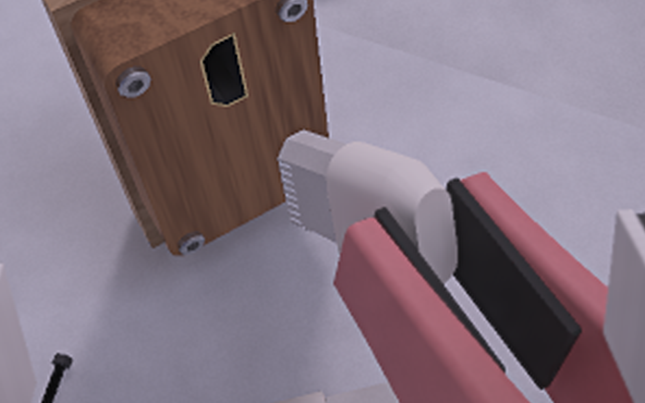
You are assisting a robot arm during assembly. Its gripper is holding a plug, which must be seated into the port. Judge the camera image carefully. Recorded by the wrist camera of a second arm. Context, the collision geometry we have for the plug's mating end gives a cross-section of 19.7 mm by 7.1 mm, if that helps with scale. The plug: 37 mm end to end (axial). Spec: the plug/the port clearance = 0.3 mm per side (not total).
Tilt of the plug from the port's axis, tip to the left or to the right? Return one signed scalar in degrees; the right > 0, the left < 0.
-22
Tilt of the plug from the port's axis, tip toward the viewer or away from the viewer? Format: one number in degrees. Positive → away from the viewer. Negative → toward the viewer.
23
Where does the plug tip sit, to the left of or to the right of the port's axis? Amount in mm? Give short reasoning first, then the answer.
Tip at (297, 182), port at (223, 74)
Gap along the axis ≈ 32.4 mm
Pushed straight in, it lands at (223, 74)
Its miss has a component of 0.3 px to the left
Scale that way ≈ 4.71 px/mm
Offset = 0.3 / 4.71 = 0.1 mm
Final answer: left, 0.1 mm
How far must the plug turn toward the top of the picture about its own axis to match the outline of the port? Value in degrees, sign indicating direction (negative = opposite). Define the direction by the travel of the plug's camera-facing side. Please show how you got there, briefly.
Across its tip, its midline runs from (288, 136) to (306, 226)
Matched to the port, that would run from (279, 142) to (314, 220)
So it's rolled about 14° toward the top of the picture
Final answer: -14
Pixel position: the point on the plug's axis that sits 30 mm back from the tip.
(406, 226)
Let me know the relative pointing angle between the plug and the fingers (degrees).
31°
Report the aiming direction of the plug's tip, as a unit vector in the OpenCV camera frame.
[-0.63, -0.17, 0.75]
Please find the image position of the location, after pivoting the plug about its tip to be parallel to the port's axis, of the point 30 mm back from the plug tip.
(380, 303)
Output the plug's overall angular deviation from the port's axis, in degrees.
31°
